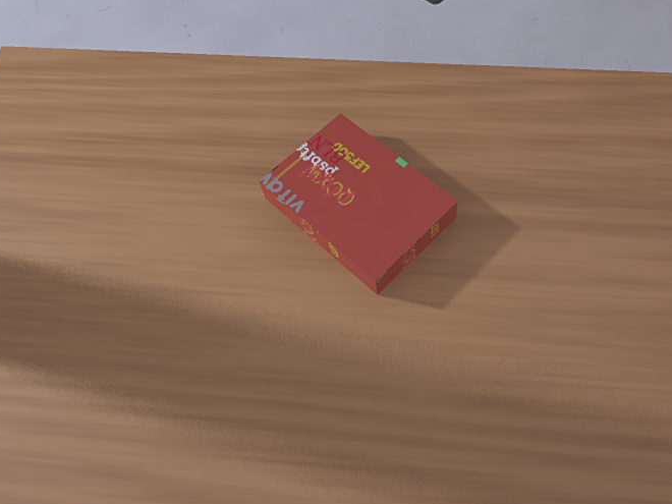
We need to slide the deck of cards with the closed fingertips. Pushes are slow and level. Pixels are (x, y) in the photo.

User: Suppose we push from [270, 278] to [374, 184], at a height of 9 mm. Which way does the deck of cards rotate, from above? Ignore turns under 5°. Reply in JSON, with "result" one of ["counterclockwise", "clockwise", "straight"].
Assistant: {"result": "straight"}
